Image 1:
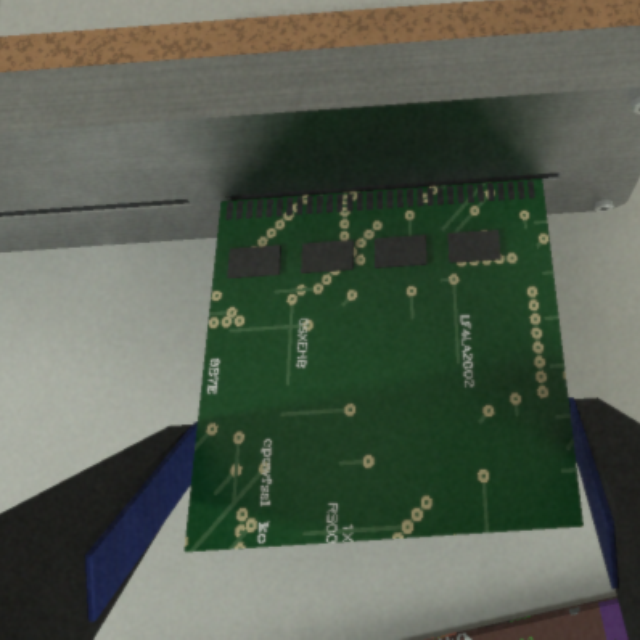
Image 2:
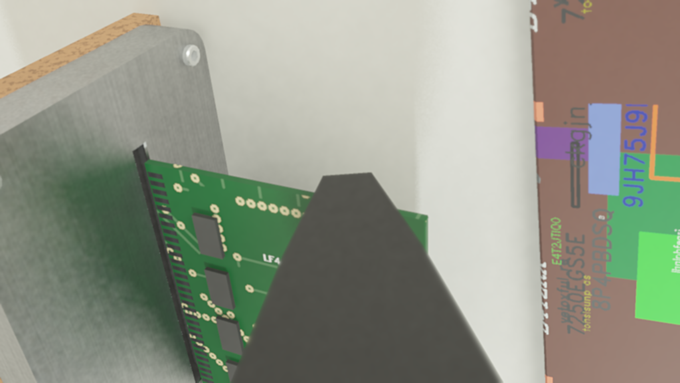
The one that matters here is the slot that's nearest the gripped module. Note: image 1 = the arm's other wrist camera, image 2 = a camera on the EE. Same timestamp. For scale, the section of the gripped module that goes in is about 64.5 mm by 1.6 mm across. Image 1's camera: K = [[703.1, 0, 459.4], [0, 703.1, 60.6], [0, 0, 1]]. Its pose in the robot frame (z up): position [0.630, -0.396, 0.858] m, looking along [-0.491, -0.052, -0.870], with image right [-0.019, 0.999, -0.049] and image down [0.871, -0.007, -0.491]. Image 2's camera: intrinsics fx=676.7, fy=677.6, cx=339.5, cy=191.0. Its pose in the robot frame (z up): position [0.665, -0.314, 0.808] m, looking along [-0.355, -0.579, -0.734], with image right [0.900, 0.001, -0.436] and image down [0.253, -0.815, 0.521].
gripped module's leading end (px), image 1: (381, 190)
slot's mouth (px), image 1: (393, 187)
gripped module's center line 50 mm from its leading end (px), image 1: (383, 479)
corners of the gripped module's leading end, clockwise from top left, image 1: (226, 200), (536, 178), (536, 180), (229, 202)
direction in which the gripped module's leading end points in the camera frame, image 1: [-0.06, -0.88, 0.47]
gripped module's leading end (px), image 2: (178, 284)
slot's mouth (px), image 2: (173, 277)
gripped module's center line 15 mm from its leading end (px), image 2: (235, 300)
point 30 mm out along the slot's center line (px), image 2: (291, 312)
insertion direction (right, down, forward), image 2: [-0.90, -0.19, 0.40]
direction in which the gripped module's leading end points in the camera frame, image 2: [-0.91, -0.18, 0.38]
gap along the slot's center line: 0.2 mm
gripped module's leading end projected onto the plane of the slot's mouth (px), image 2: (177, 284)
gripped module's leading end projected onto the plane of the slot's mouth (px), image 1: (381, 189)
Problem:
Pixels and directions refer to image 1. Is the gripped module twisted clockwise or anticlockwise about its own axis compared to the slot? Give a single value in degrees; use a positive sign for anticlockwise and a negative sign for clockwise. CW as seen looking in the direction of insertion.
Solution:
0
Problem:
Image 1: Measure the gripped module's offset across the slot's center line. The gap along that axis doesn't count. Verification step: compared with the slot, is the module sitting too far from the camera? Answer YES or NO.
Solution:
YES
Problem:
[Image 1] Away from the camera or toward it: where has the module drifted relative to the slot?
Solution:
Away from it
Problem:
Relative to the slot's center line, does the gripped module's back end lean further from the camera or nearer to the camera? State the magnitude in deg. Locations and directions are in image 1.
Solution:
further, 1 deg
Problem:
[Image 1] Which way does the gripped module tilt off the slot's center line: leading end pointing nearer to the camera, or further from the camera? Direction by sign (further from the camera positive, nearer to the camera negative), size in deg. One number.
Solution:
-1
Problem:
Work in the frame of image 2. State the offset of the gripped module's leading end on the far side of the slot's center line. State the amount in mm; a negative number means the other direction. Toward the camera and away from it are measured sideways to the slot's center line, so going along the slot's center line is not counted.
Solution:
+2.4
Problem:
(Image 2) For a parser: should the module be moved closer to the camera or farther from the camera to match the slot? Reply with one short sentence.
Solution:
It should be moved closer to the camera.
